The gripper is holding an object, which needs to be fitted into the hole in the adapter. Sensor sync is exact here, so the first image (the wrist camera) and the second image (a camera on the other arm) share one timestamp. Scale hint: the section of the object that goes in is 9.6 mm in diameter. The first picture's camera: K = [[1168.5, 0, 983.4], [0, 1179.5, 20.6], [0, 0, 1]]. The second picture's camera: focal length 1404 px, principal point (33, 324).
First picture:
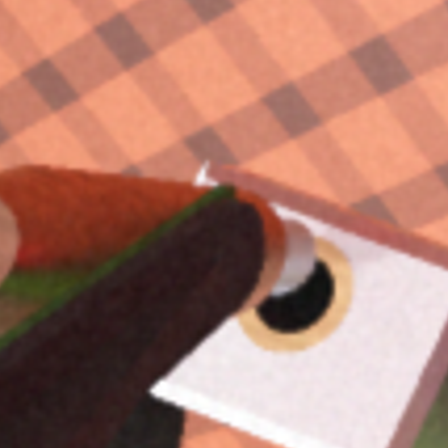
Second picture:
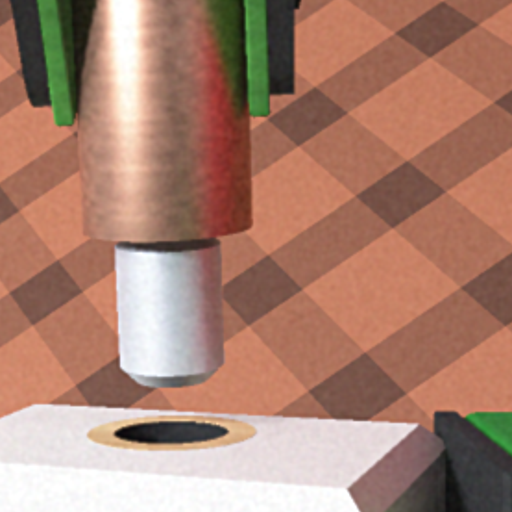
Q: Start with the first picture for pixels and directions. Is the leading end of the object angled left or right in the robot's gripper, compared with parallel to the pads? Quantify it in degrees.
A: 0°
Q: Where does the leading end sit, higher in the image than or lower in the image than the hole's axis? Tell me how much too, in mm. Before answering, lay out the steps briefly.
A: Leading end at (284, 255), hole at (294, 293)
Gap along the axis ≈ 4.1 mm
Pushed straight in, it lands at (300, 258)
Its miss has a component of 35.9 px up in the image
Scale that way ≈ 8.05 px/mm
Offset = 35.9 / 8.05 = 4.5 mm
Final answer: Higher, 4.5 mm
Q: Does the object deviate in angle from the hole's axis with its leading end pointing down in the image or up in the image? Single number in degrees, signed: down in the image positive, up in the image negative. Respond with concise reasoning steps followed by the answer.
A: Leading end at (284, 255)
30 mm back along its center line: (128, 251)
If it were straight, that would be at (132, 229)
The difference has a component of 23.1 px down in the image
At about 10.22 px/mm, that's 23.1 / 10.22 = 2.3 mm
Its back end leans asin(2.3 / 30) = 4° that way, so its leading end points up in the image
Final answer: -4
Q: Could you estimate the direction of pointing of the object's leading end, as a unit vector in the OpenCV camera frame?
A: [-0.04, 0.21, 0.98]
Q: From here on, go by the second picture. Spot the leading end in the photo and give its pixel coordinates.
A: (172, 378)
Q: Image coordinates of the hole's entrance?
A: (171, 432)
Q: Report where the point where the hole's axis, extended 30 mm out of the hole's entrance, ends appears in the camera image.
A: (160, 94)
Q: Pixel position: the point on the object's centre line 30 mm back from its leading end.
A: (160, 48)
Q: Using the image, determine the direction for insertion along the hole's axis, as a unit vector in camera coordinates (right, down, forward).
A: [0.04, 0.99, 0.13]
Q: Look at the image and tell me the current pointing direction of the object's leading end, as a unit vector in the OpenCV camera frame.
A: [0.06, 0.98, 0.20]
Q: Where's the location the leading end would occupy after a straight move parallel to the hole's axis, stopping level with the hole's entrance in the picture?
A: (174, 422)
